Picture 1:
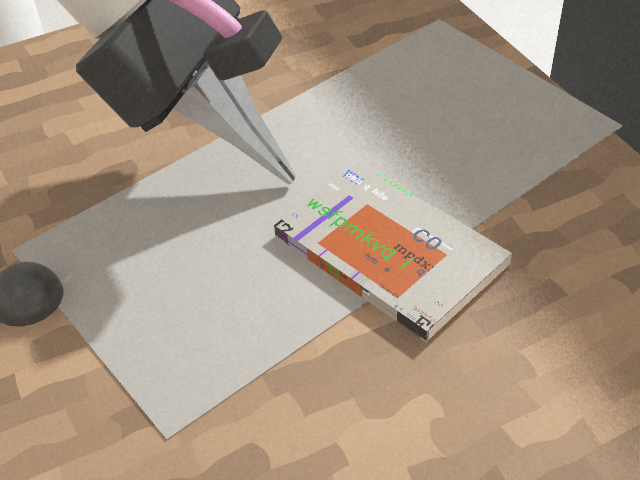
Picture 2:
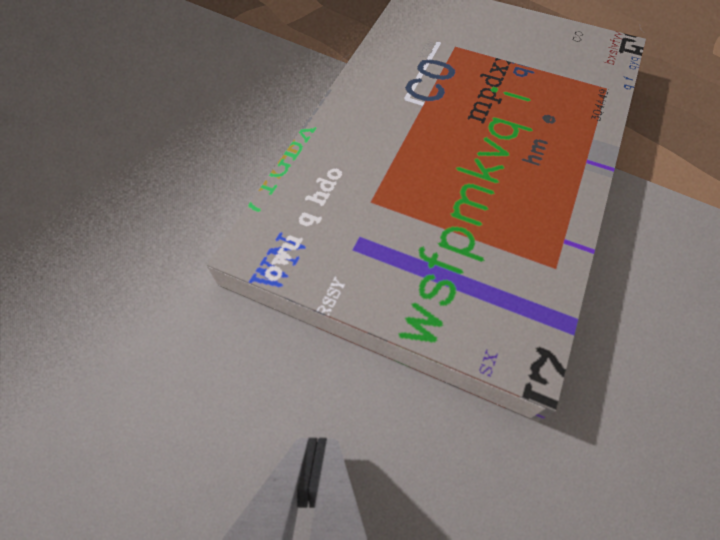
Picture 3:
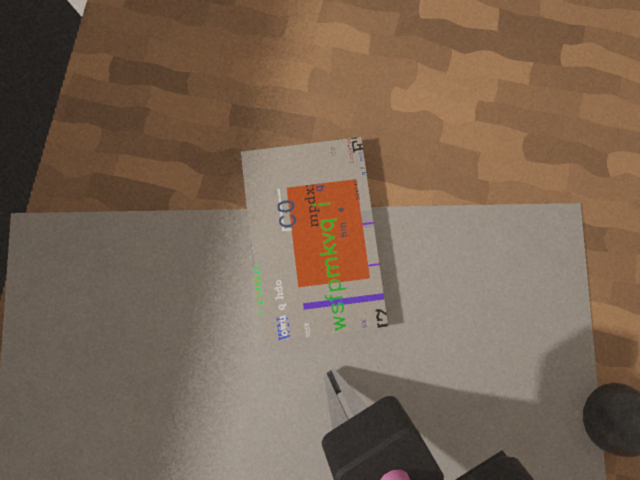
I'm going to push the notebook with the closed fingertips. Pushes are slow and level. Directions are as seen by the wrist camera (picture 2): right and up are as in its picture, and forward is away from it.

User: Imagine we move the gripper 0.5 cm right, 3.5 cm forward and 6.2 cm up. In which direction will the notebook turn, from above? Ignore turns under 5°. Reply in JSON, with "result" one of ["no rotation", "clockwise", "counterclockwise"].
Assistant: {"result": "clockwise"}

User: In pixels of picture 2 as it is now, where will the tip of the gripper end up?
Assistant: (343, 196)

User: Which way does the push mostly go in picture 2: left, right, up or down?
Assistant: up
